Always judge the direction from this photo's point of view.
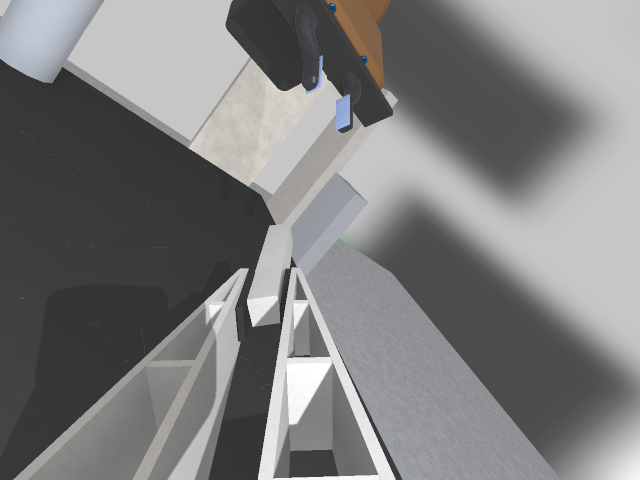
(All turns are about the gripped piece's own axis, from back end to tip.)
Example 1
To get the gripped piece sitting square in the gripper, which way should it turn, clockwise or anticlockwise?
Clockwise
